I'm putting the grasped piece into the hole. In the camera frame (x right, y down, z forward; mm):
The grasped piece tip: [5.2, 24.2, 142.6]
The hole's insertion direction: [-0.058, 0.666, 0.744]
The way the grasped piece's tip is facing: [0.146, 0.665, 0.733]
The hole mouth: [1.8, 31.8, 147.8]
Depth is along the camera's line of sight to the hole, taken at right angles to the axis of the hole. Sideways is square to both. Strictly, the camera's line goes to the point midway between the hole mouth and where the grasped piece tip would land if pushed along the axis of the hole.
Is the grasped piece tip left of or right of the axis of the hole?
Right
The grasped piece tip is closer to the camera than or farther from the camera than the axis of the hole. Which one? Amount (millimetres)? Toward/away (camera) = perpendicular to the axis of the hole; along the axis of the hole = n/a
2.6 mm farther
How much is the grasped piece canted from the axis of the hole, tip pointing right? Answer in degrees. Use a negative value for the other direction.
12
